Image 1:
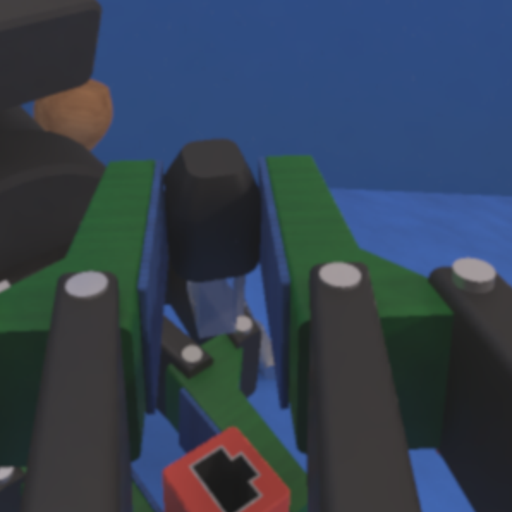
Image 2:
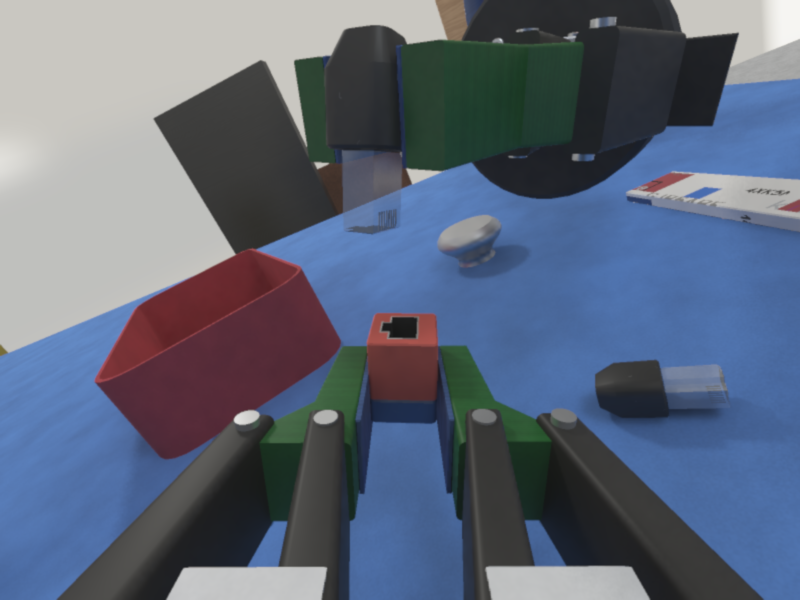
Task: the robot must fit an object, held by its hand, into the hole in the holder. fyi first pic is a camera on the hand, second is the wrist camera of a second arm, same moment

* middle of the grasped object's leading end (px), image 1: [211, 310]
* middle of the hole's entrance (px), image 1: [225, 480]
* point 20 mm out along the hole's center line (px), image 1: [224, 400]
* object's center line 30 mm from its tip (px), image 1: [212, 177]
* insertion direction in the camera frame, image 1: [0.00, 0.91, 0.41]
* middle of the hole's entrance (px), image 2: [403, 327]
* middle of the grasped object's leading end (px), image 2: [373, 229]
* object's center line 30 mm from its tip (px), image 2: [374, 61]
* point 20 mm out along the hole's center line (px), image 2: [402, 251]
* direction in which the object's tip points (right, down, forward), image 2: [-0.03, 0.95, 0.31]
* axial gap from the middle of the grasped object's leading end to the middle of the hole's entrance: 28.2 mm
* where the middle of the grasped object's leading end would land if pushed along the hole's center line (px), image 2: [378, 350]
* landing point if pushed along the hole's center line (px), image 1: [212, 421]
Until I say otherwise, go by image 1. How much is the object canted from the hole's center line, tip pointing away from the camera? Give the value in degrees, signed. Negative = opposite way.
5
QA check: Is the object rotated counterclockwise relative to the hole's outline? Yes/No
No
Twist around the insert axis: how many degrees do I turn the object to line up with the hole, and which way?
23°, counterclockwise
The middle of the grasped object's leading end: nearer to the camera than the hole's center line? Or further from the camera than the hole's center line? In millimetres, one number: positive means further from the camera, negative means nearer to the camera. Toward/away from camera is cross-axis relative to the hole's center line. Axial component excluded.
12.6
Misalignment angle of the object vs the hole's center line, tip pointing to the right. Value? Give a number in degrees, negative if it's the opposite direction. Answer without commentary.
-1
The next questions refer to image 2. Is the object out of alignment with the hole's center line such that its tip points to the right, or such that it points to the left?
left
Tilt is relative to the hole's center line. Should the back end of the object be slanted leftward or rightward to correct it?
It should be slanted leftward.
